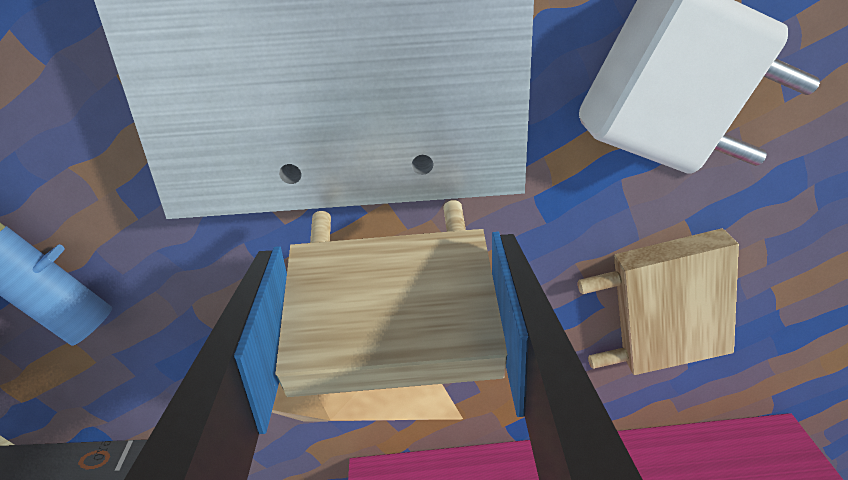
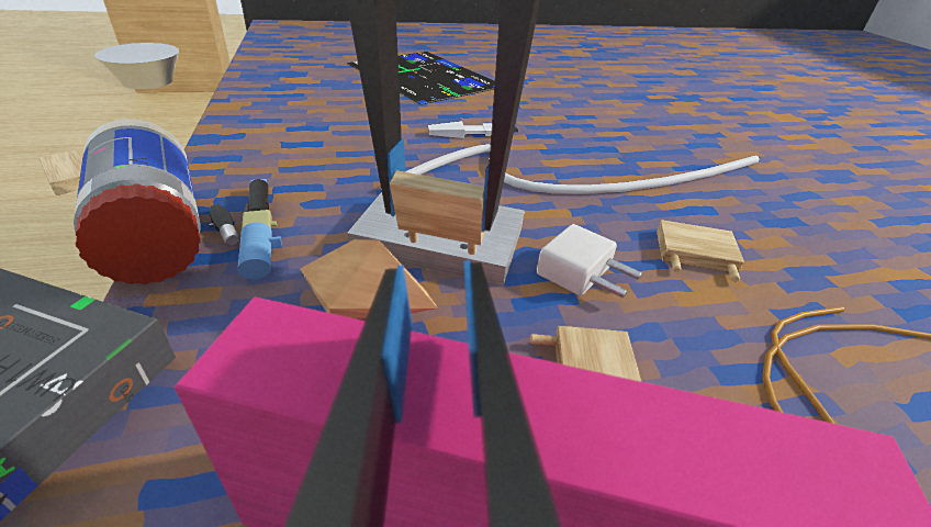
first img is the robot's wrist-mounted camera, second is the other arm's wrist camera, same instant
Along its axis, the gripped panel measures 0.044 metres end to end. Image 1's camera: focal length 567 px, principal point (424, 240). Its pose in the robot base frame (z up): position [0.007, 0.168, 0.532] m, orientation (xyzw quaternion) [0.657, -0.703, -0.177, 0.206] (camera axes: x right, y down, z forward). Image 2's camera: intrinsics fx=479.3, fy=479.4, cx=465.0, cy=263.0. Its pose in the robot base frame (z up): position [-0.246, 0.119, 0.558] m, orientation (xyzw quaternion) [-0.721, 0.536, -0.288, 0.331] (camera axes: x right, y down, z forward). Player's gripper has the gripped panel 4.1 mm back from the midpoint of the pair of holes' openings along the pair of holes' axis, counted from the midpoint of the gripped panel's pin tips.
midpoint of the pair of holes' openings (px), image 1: (356, 169)
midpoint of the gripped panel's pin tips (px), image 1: (387, 210)
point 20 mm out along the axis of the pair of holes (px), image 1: (352, 210)
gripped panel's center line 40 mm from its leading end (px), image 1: (393, 360)
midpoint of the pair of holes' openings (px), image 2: (436, 240)
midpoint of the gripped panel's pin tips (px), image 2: (442, 246)
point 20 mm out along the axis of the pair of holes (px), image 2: (437, 208)
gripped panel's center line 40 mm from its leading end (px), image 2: (438, 190)
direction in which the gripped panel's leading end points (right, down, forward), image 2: [0.01, 0.59, 0.81]
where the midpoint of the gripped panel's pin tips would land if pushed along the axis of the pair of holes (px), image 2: (442, 252)
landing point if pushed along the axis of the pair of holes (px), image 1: (387, 202)
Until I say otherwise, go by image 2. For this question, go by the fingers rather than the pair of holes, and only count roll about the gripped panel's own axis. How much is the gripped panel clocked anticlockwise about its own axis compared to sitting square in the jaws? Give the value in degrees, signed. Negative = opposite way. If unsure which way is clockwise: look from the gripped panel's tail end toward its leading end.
0
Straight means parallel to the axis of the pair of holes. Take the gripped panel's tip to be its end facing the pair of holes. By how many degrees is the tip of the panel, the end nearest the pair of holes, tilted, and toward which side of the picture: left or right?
4° to the right
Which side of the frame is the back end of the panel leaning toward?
Left
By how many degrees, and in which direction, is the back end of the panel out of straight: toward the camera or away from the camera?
16°, toward the camera
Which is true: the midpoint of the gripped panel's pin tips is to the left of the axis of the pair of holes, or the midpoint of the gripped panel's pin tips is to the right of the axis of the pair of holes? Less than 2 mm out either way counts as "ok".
right
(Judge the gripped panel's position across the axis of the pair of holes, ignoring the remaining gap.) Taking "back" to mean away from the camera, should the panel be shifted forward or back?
back
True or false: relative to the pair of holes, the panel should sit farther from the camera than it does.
True
